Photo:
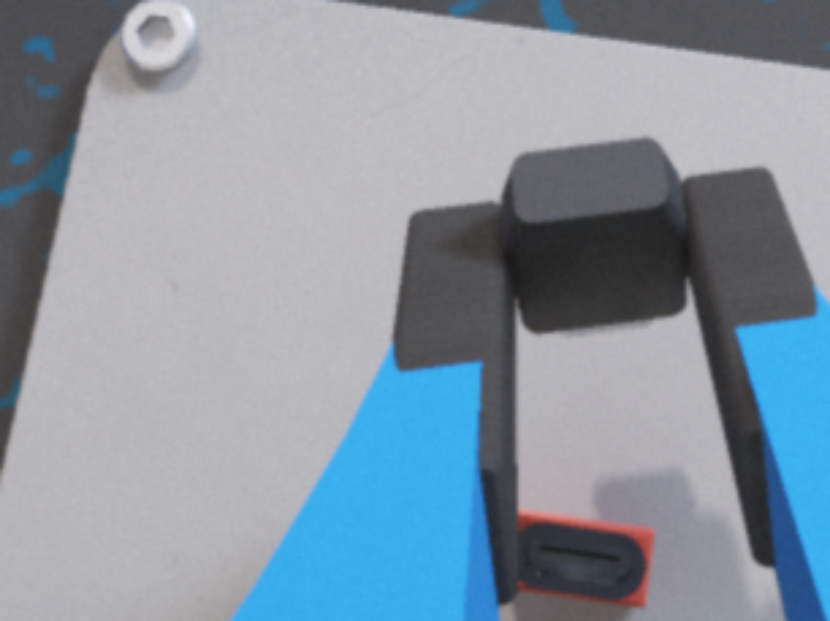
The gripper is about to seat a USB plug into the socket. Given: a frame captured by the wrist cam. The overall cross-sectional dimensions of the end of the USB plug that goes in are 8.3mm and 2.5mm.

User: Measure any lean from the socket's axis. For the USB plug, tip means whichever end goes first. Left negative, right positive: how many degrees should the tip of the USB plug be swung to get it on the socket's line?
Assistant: -2°
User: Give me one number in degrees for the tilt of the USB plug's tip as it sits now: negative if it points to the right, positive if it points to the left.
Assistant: -2°
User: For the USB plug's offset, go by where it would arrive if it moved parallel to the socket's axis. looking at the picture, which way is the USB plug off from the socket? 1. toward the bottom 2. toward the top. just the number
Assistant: 2
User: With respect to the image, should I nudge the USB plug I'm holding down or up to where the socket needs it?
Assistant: down
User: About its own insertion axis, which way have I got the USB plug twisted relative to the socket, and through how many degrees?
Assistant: Counterclockwise, through 15 degrees.
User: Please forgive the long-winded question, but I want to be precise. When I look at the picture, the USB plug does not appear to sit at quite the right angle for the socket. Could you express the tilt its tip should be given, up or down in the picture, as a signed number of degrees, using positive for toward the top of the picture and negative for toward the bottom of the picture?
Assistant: +16°
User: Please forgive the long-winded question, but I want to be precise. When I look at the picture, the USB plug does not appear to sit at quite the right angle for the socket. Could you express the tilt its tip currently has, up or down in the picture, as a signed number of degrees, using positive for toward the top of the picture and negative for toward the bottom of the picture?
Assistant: -16°
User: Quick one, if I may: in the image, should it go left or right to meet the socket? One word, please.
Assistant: left
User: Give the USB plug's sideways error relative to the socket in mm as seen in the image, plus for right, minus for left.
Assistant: +2.0 mm
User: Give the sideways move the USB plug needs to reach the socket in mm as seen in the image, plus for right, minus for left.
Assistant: -2.0 mm
